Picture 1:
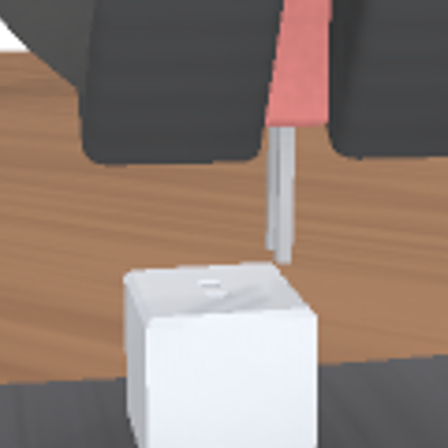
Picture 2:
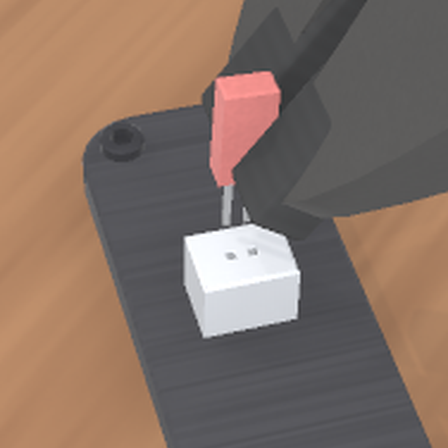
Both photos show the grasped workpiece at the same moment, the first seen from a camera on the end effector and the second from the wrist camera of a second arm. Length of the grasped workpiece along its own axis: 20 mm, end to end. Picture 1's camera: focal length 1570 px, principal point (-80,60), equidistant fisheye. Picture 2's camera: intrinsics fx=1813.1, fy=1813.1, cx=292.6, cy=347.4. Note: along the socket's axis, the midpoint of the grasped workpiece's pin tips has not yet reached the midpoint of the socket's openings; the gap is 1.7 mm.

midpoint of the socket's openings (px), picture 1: (214,288)
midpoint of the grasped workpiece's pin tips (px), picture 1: (278,254)
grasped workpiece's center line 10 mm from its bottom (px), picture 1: (282,66)
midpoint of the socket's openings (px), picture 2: (242,252)
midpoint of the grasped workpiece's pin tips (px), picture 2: (236,221)
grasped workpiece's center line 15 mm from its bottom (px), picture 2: (244,122)
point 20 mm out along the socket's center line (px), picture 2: (247,125)
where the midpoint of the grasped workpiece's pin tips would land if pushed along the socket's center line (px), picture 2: (235,231)
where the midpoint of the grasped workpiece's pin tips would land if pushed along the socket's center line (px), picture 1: (278,285)
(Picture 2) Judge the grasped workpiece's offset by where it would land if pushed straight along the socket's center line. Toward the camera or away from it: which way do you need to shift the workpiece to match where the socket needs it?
Toward
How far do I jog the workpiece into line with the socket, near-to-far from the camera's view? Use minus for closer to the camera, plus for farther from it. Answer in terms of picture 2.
-3.3 mm
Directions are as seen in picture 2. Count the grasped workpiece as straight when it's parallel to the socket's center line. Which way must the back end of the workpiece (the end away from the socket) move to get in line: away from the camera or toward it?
Toward it
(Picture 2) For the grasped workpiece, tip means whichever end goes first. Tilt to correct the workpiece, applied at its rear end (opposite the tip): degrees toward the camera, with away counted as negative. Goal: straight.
3°
